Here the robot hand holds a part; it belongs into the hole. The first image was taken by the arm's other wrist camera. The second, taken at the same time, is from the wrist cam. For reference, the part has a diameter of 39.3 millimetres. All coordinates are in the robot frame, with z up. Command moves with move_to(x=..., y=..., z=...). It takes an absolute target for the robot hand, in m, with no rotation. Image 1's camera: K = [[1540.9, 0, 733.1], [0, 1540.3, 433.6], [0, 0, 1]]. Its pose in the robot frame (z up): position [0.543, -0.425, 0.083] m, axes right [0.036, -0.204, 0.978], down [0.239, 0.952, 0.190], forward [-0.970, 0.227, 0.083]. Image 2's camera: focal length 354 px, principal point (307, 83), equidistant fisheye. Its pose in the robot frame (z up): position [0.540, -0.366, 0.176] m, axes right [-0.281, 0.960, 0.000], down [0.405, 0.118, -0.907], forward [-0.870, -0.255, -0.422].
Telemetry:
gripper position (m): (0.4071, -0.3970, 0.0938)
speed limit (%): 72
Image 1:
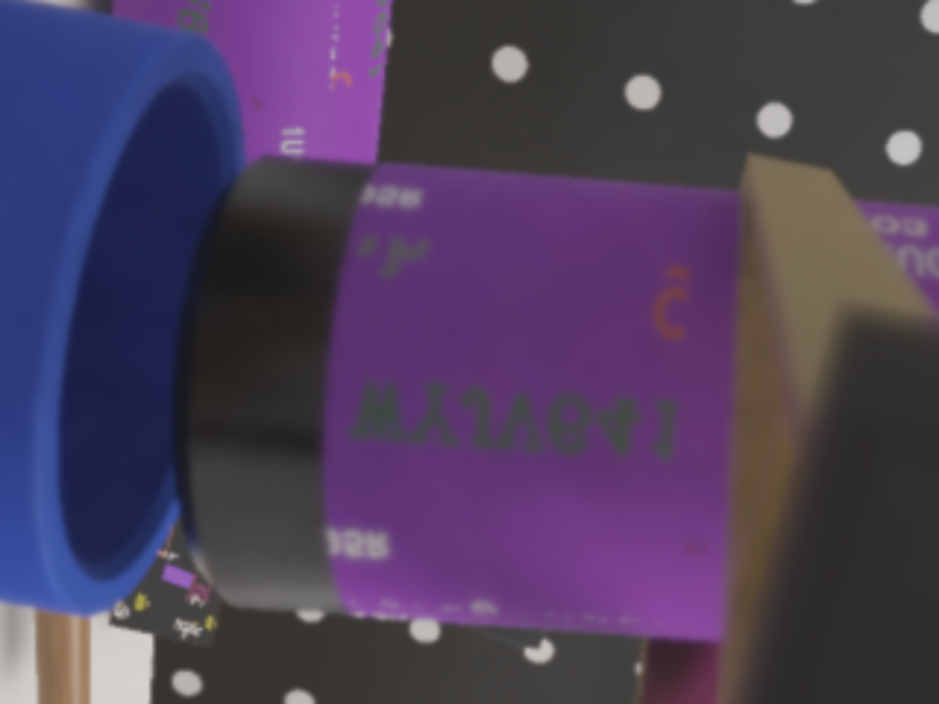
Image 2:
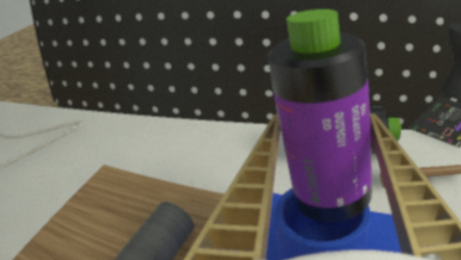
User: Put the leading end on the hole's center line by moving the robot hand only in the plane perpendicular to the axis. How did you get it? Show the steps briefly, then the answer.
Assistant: Now at (0.4071, -0.3970, 0.0938)
Move by (0.0047, -0.0042, 0.0000)
x: 0.4071 + 0.0047 = 0.4118
y: -0.3970 - 0.0042 = -0.4012
z: 0.0938 + 0.0000 = 0.0938
Final answer: move_to(x=0.4118, y=-0.4012, z=0.0938)
